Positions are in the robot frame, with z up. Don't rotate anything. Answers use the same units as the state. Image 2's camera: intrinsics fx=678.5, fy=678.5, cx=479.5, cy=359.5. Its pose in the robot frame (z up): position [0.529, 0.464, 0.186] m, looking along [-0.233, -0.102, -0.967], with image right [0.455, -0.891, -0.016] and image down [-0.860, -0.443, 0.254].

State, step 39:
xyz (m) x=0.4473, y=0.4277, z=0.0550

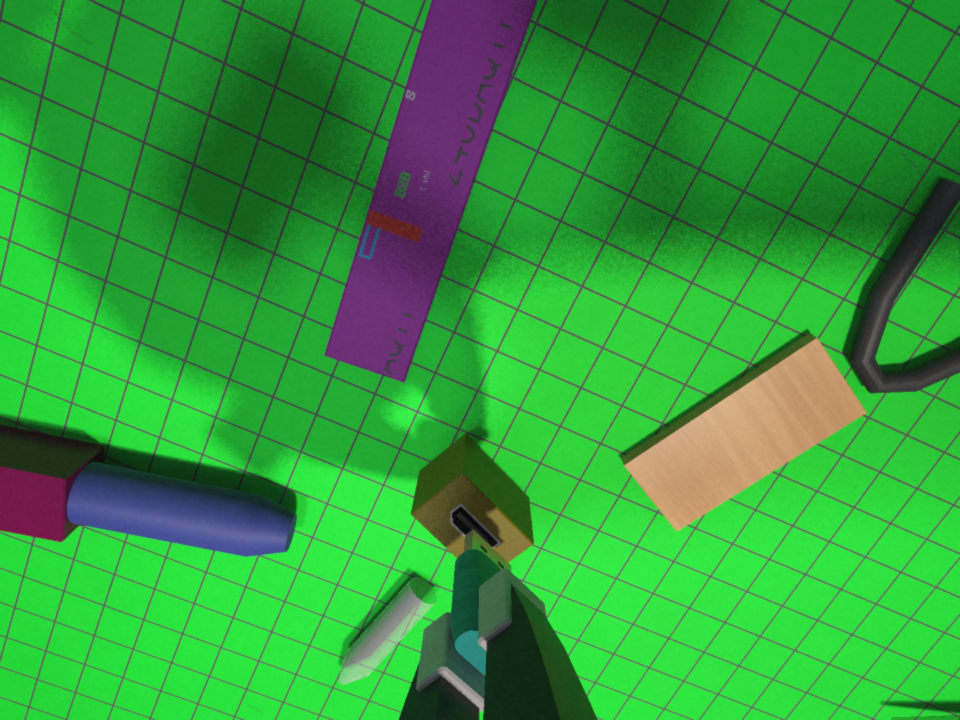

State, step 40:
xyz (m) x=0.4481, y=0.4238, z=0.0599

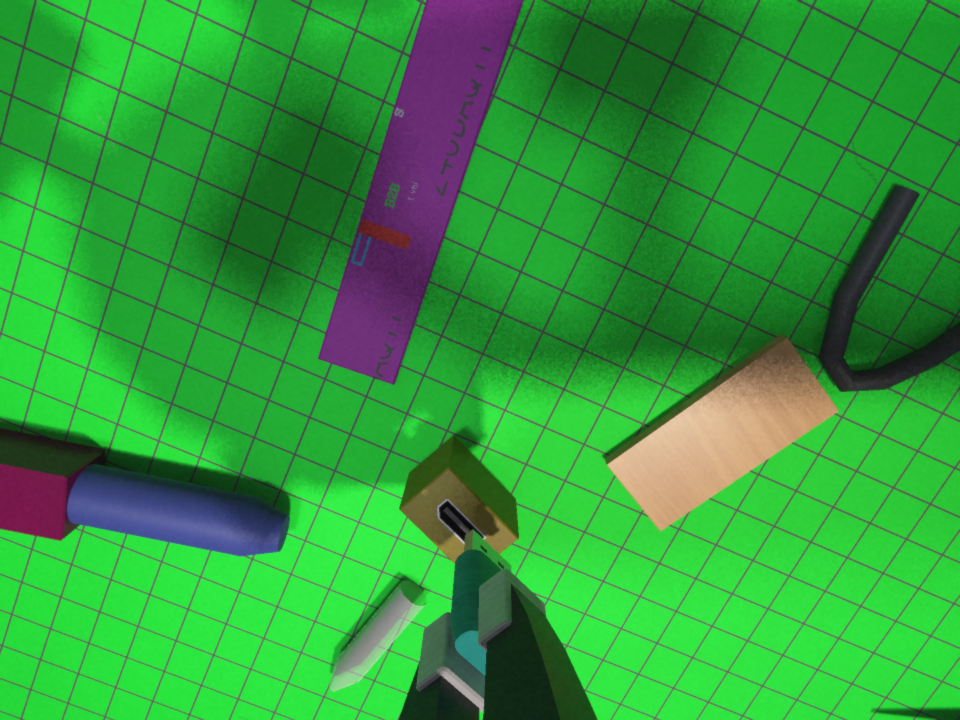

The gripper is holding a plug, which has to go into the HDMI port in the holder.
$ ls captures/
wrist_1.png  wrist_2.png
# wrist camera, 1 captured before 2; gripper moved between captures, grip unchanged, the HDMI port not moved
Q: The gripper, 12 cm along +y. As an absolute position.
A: x=0.4481, y=0.5438, z=0.0599
